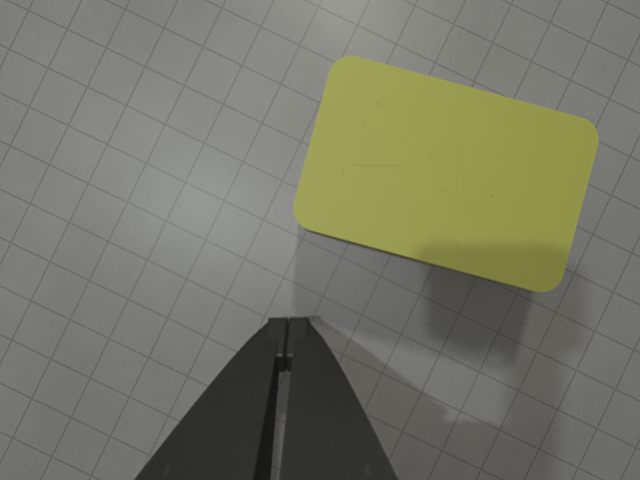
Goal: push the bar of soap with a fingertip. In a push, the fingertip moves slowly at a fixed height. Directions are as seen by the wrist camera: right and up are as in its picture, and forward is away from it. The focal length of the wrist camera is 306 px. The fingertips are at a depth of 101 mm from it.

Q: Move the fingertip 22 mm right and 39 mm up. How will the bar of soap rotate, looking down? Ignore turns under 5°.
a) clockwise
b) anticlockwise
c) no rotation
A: a

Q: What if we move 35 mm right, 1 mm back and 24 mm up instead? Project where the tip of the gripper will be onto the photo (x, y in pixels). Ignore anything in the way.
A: [395, 252]
